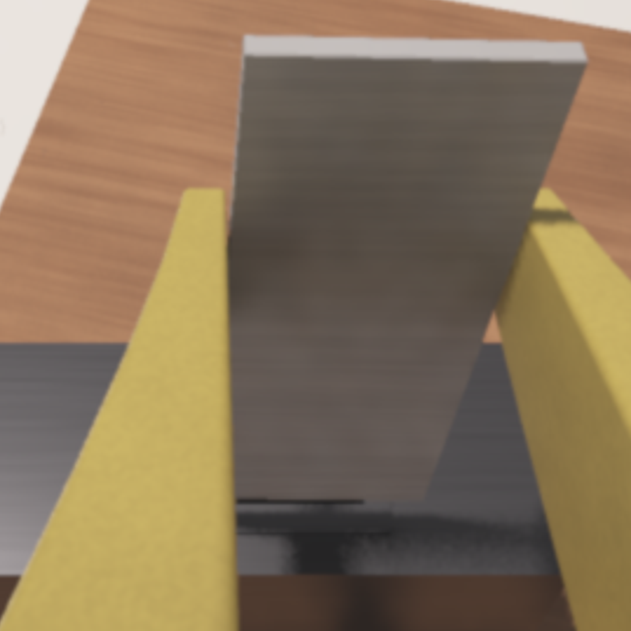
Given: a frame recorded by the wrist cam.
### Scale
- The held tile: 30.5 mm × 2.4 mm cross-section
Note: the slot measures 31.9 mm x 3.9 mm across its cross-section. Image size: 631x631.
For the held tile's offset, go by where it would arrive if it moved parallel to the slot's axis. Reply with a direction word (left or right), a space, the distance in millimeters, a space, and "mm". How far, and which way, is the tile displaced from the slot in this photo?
right 8 mm
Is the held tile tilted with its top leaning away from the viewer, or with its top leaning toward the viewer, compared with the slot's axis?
away
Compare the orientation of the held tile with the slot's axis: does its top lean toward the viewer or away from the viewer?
away
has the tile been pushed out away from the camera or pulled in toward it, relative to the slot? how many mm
pulled in toward the camera, 2 mm
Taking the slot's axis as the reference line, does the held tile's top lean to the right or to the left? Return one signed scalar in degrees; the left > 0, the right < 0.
-1.3
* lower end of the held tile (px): (315,491)
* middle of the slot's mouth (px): (257,489)
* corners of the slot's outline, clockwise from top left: (151,476), (361,476), (364,503), (150,503)
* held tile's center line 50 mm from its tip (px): (356,308)
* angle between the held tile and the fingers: 73.5 deg
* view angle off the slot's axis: 19.6 deg
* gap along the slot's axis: 9 mm
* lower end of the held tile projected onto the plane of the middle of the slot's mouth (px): (311,514)
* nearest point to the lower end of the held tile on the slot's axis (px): (259,465)
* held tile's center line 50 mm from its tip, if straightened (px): (345,325)
